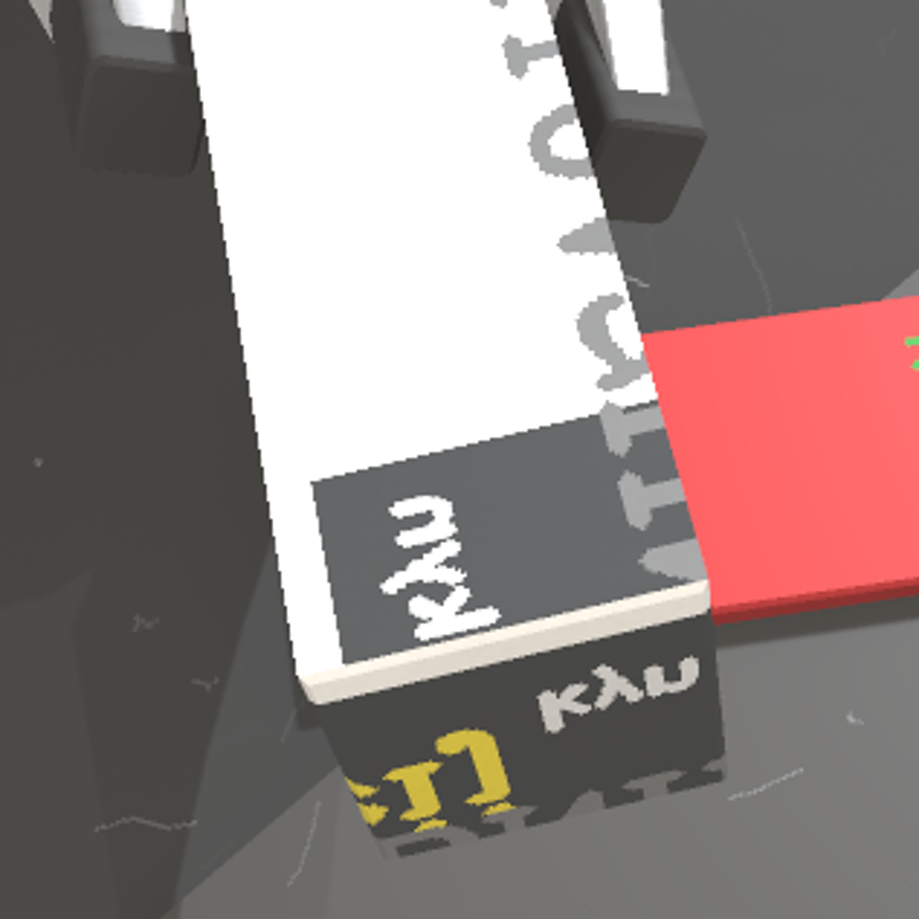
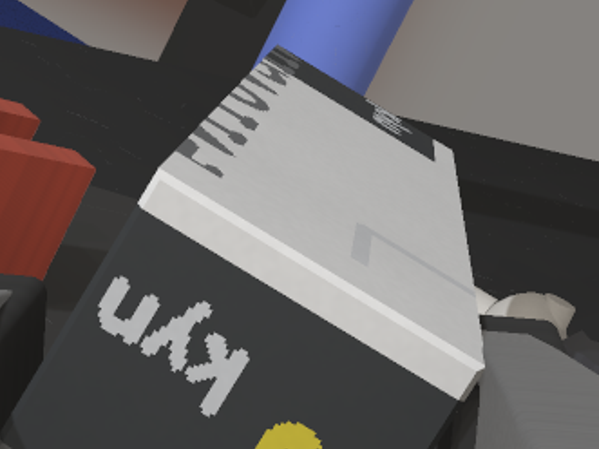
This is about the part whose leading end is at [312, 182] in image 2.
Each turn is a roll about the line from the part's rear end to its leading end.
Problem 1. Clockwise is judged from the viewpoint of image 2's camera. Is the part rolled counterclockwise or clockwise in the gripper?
Clockwise

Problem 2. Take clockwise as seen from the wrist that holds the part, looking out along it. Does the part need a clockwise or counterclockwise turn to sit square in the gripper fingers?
Counterclockwise

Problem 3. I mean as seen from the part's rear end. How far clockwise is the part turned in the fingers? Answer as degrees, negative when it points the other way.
26

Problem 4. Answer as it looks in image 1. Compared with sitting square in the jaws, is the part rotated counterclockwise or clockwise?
Counterclockwise
